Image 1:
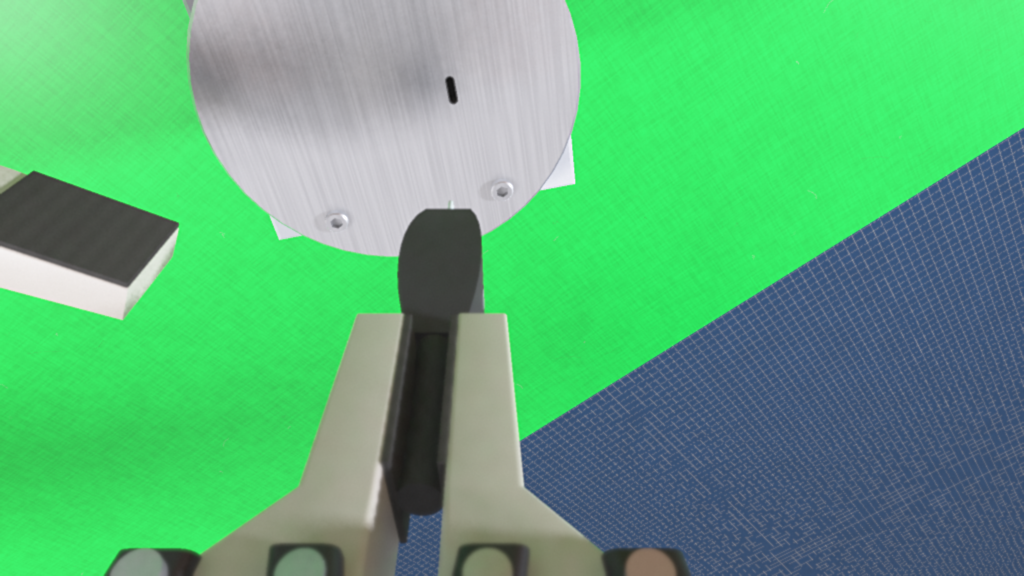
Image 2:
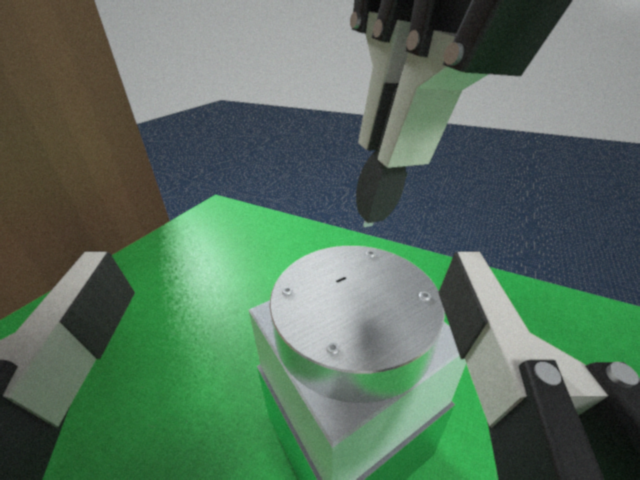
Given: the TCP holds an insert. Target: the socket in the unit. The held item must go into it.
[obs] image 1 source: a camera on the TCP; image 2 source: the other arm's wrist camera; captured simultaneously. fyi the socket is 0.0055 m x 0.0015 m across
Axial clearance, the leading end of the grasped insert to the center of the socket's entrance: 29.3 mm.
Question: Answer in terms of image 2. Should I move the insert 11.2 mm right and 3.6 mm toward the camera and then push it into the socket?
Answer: No. That move goes the wrong way. Swing the insert's tail end 10° left and 3° away from the camera, pivoting on its tip. Turn it 7° counterclockwise, as seen from its tail end. Shift the insert 11.2 mm left and 3.6 mm toward the camera. Then push it straight in.
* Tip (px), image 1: [451, 210]
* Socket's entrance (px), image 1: [451, 90]
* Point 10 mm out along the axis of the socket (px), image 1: [455, 108]
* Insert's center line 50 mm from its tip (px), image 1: [425, 448]
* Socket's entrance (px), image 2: [341, 279]
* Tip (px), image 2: [368, 225]
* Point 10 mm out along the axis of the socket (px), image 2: [341, 263]
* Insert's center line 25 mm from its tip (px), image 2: [383, 175]
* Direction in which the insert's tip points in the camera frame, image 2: [-0.15, 0.76, 0.63]
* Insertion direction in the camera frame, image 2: [0.02, 0.82, 0.57]
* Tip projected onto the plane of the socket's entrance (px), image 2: [364, 276]
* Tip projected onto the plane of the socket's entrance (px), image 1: [441, 143]
